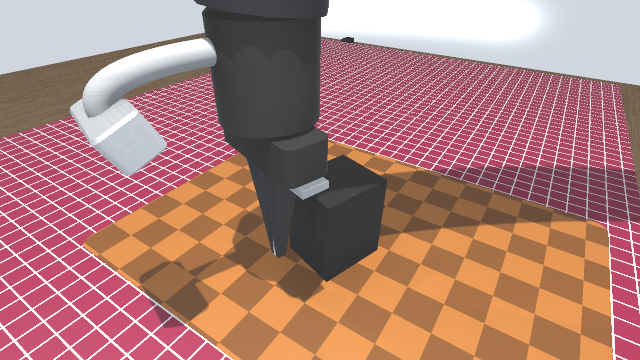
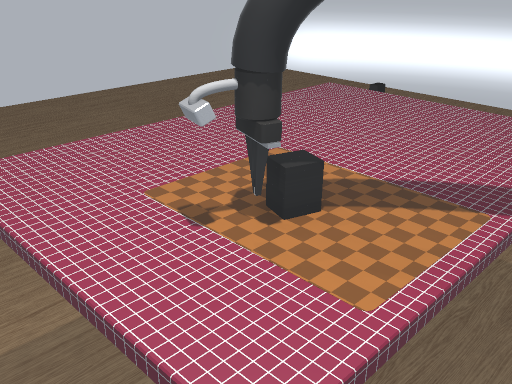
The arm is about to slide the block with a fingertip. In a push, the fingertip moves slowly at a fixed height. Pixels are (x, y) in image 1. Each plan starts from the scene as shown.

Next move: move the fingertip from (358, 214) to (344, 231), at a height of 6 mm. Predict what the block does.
It slides along with almost no turn.

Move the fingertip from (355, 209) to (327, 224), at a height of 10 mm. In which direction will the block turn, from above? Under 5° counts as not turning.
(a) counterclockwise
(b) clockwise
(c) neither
a

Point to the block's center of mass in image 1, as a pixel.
(335, 215)

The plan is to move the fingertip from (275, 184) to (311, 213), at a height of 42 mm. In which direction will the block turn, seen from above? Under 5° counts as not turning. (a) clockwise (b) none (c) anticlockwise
c

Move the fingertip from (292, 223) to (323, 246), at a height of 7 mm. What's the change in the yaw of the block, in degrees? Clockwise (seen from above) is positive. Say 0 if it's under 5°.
-23

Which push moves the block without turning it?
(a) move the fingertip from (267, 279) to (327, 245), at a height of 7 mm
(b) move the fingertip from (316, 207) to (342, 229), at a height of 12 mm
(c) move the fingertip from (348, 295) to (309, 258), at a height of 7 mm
(a)
